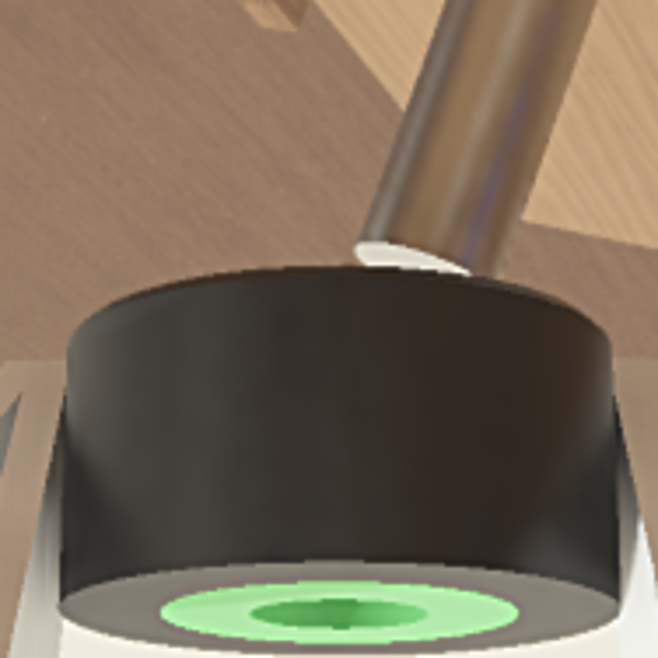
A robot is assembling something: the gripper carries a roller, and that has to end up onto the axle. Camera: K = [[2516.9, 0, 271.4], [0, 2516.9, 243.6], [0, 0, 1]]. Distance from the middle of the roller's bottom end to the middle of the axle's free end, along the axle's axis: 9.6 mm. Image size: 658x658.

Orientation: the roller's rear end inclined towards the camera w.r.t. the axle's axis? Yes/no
yes
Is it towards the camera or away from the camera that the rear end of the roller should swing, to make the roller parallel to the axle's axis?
away
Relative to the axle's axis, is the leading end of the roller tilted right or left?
left
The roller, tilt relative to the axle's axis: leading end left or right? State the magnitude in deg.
left, 19.3°
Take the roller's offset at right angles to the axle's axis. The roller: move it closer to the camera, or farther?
Farther
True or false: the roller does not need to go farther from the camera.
False
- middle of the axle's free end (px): (424, 273)
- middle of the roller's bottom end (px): (338, 341)
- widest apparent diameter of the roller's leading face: 543 px
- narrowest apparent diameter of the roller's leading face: 147 px
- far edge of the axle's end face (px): (417, 290)
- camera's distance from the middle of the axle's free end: 16.4 cm
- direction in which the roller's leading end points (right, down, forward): [0.01, -0.95, 0.31]
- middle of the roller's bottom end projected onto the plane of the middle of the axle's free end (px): (392, 193)
